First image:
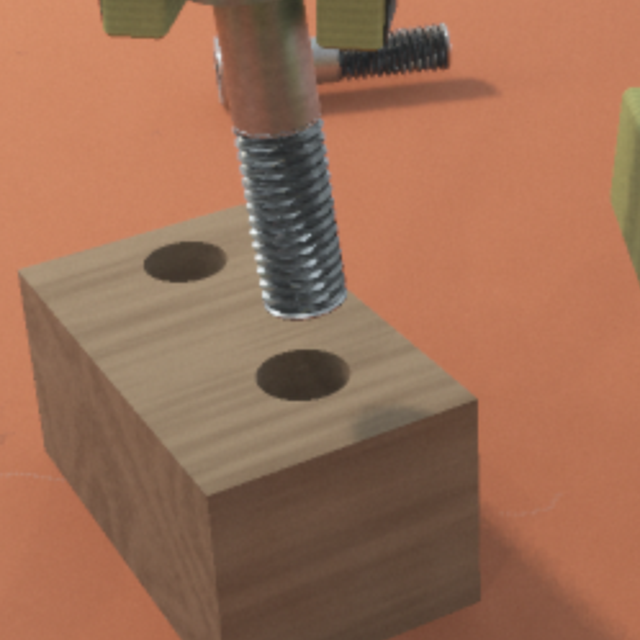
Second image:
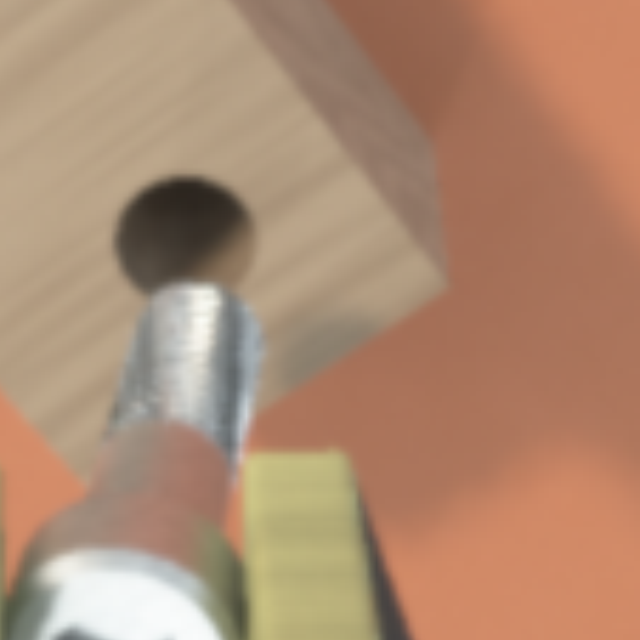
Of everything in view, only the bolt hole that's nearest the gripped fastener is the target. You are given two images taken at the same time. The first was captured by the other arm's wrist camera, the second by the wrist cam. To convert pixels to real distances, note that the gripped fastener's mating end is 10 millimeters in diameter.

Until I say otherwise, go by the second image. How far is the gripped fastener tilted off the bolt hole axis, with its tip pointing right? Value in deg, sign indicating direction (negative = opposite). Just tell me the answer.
5
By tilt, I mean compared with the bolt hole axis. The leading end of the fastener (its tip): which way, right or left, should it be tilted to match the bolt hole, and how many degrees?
Left, 5°
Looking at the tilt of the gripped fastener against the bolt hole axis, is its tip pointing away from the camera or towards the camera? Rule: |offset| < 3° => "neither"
neither
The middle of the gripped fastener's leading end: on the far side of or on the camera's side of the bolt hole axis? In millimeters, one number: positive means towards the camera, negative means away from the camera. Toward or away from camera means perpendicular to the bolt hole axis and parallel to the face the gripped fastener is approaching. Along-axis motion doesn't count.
-2.5
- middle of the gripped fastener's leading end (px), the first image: (305, 300)
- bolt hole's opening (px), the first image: (302, 374)
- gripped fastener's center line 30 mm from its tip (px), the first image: (267, 57)
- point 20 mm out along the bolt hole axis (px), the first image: (292, 226)
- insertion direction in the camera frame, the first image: [0.07, 0.88, 0.47]
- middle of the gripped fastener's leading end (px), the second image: (199, 338)
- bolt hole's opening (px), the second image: (185, 242)
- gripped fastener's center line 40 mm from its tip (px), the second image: (130, 608)
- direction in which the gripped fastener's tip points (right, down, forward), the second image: [0.13, -0.53, 0.84]
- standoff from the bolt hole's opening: 11.8 mm
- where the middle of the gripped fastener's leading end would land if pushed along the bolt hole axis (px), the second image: (203, 273)
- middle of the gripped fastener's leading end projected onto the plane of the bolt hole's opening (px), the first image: (311, 387)
